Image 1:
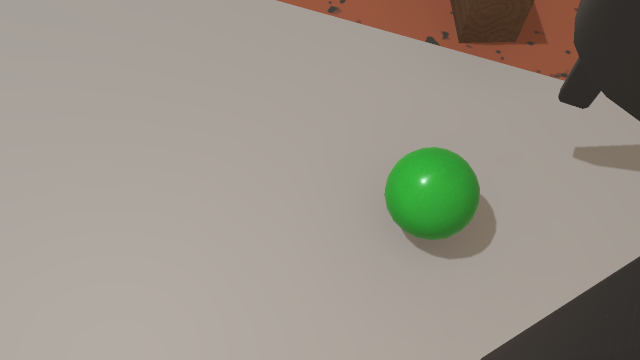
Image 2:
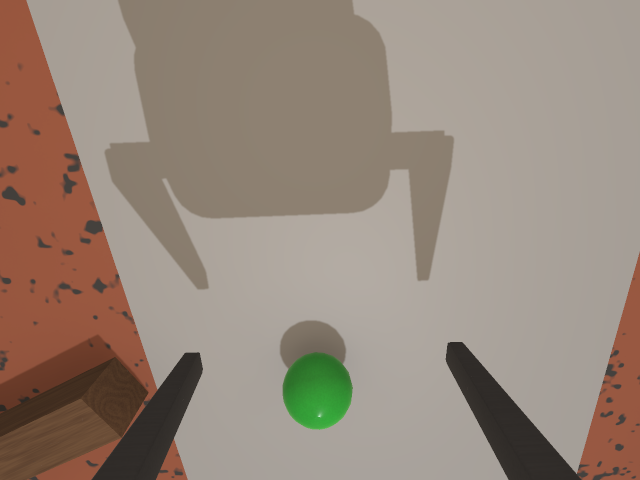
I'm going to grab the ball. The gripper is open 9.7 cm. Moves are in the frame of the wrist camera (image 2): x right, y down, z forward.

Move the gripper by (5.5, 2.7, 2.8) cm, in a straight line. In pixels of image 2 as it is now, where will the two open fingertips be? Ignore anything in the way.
(336, 396) and (538, 388)

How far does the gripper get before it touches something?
About 4.0 cm

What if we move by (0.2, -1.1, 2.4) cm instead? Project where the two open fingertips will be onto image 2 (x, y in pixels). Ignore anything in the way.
(223, 318) and (430, 310)

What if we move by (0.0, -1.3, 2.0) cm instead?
(217, 315) and (429, 307)

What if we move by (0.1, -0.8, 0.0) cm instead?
(205, 341) and (450, 331)

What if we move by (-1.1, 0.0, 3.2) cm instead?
(202, 336) and (398, 328)
